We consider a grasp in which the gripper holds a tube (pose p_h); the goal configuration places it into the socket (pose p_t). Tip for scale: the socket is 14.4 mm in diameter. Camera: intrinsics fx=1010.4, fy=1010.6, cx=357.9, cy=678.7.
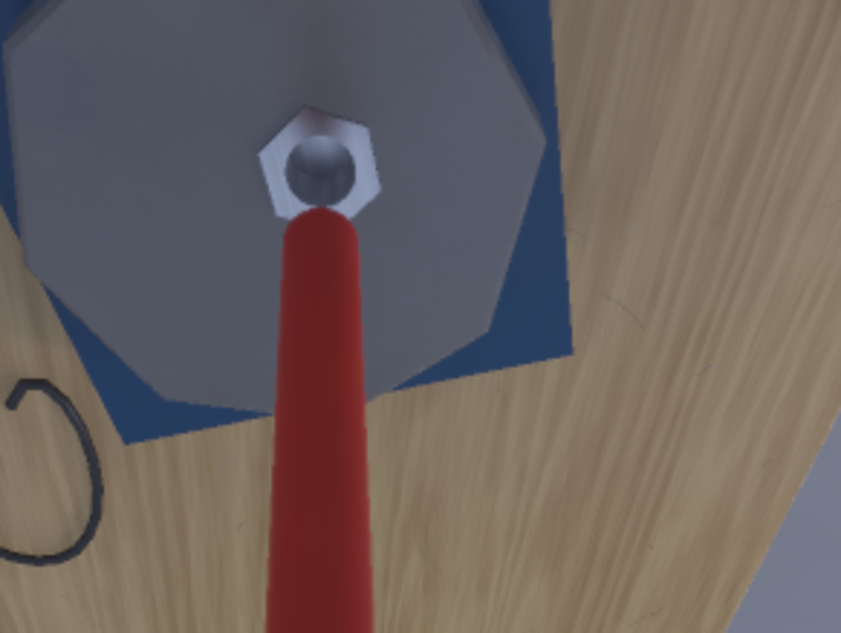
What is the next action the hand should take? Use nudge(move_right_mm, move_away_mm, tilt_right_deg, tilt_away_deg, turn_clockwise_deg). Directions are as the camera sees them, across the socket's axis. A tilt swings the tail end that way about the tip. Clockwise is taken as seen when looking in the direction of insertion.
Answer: nudge(-0.1, 0.0, 0, 0, 0)
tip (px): [320, 244]
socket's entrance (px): [320, 172]
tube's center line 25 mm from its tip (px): [320, 321]
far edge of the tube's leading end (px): [320, 279]
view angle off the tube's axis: 28.7°
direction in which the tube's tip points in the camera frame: [-0.02, -0.79, 0.62]
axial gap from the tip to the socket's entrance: 27.7 mm
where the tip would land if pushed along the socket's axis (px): [321, 172]
